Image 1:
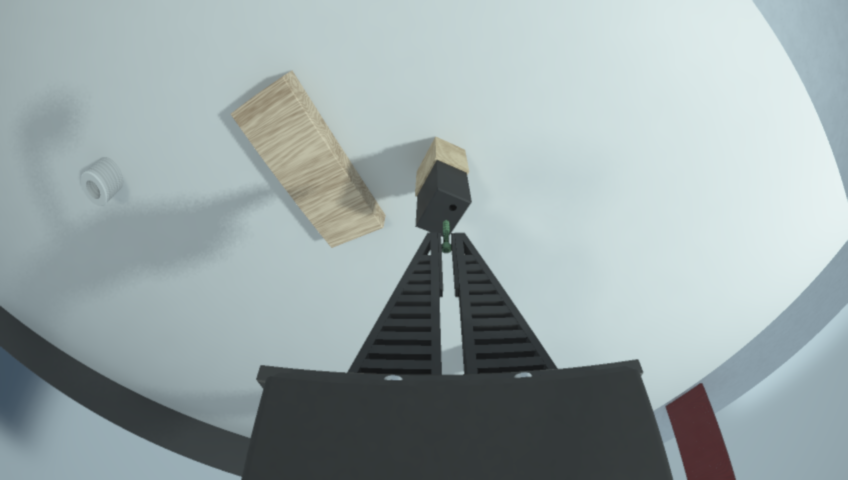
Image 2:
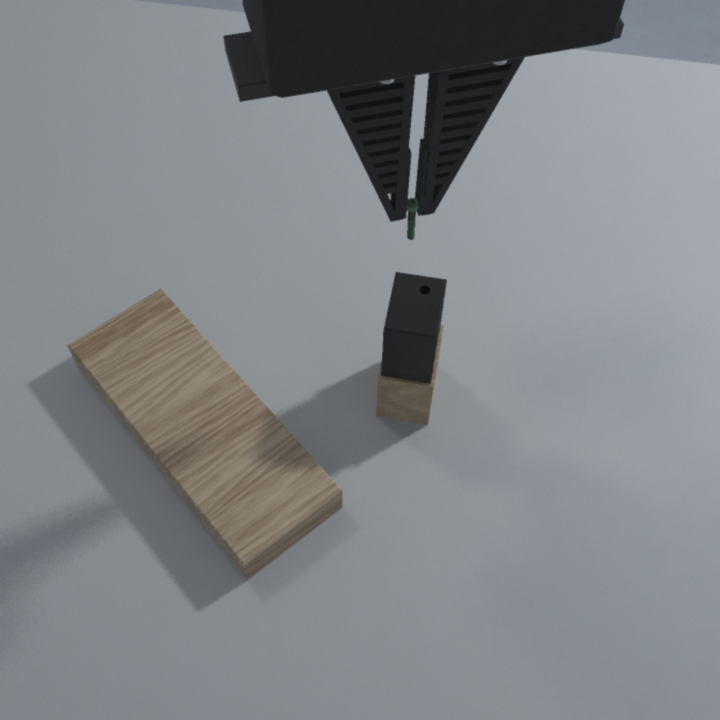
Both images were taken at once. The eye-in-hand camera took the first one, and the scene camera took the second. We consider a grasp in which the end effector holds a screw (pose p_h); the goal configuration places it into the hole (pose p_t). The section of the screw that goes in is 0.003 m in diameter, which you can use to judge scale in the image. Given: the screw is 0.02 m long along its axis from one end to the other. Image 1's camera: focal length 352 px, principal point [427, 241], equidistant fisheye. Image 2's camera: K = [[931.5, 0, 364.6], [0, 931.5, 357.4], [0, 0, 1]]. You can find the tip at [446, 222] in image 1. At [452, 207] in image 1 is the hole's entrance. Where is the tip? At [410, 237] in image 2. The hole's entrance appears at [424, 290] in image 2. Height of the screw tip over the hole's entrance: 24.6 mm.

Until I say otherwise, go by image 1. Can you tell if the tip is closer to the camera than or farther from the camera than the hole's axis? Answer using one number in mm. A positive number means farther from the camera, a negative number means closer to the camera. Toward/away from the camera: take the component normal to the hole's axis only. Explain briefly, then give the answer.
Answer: Image 1: tip at [446, 222], hole at [452, 207]
Image 2: tip at [410, 237], hole at [424, 290]
Let g be the gap along the axis, d the offset away from image 1's camera, and s the offset to the right in image 1
s ≈ -4.0 mm
In image 1 it looks 7.0 mm out along the axis: 0.57 g + 0.82 d + 0.01 s = 7.0
In image 2 it looks 19.3 mm out along the axis: 0.6 g - 0.71 d + 0.37 s = 19.3
Solving: g = 24.6 mm, d = -8.5 mm
Answer: -8.5

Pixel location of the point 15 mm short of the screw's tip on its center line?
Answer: [446, 243]

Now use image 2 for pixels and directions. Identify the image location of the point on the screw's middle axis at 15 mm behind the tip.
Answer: [411, 211]

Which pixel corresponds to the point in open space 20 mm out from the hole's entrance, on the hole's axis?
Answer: [428, 258]

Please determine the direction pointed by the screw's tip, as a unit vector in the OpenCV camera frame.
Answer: [0.02, 0.53, 0.85]

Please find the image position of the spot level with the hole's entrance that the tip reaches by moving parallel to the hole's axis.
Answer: [407, 276]

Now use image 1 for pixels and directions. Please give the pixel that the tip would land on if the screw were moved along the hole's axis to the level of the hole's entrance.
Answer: [444, 195]
